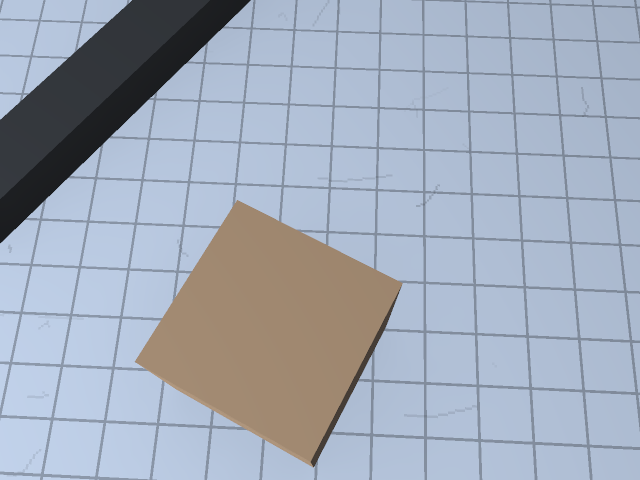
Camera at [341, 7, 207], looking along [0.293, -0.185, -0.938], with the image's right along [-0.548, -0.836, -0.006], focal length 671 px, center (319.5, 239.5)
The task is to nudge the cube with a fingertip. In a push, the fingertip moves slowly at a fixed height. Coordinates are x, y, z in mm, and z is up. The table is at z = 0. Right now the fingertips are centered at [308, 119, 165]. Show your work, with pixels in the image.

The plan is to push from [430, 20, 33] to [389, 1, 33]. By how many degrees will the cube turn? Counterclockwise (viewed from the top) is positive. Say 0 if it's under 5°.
Center of mass: [277, 341]
Path: [108, 229] to [241, 312]
The line of the push goes through the center of mass.
That leaves almost no lever to turn it.
Answer: 0
